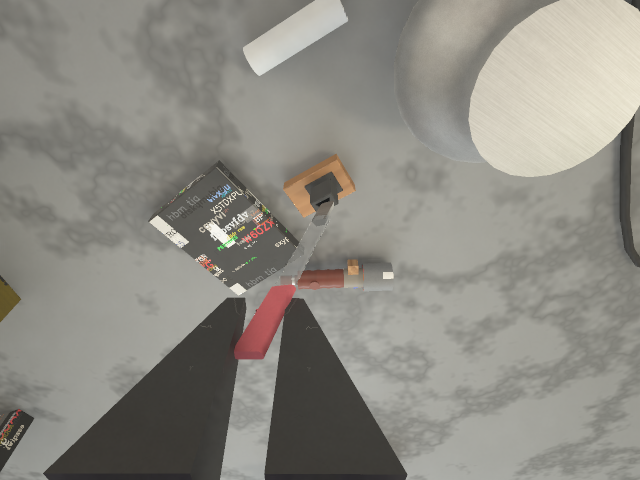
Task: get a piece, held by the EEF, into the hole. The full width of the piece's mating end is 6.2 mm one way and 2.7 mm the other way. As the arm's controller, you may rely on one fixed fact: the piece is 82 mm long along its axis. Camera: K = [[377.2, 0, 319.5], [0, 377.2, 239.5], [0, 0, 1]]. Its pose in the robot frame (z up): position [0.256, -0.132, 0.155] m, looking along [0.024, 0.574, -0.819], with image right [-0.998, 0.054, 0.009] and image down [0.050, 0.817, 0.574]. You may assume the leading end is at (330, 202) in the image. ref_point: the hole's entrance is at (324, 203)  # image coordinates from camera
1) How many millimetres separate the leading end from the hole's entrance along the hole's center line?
3 mm
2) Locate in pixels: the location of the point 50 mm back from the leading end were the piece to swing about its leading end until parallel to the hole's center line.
(334, 279)
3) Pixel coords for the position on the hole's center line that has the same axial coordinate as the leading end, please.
(324, 207)
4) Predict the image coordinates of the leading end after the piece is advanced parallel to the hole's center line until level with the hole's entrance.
(329, 199)
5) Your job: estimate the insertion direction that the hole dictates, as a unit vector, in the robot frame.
[0.00, 0.00, -1.00]
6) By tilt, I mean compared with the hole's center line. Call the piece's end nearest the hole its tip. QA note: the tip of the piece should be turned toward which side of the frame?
Left
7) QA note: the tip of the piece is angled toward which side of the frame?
Right
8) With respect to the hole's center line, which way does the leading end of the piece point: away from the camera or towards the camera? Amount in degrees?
towards, 1°
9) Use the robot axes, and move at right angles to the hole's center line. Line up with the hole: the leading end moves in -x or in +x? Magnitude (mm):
+x, 3 mm
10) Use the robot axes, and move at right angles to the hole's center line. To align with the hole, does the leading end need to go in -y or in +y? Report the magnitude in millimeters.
+y, 2 mm
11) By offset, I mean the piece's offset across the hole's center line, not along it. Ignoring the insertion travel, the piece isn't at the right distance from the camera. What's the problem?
It's too close to the camera.
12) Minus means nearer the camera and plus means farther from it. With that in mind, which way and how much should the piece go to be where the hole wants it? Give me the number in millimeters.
+2 mm
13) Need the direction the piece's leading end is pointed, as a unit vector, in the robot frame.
[-0.30, -0.01, -0.95]
